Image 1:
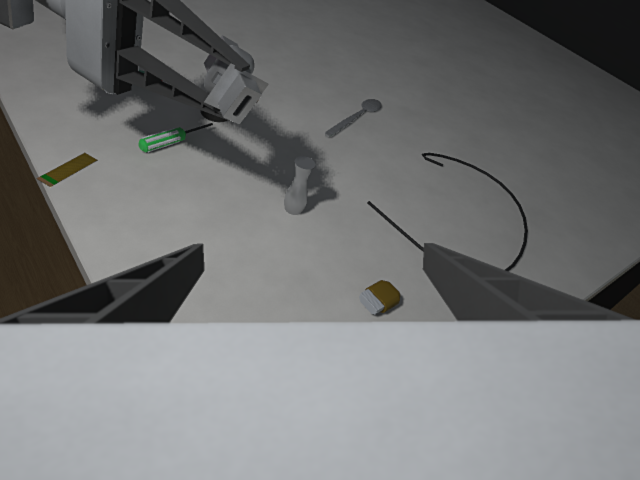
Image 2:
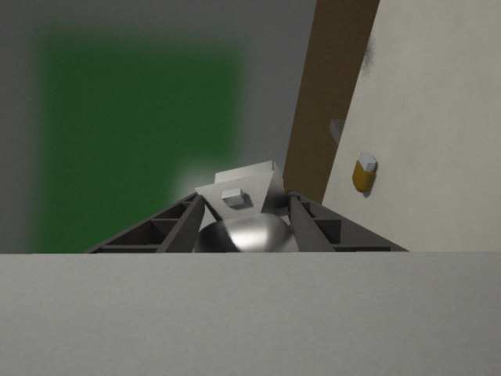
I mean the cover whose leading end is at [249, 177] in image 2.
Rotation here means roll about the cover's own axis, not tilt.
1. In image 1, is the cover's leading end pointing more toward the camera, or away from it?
toward

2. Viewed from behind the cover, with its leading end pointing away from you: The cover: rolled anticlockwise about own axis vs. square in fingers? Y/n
yes
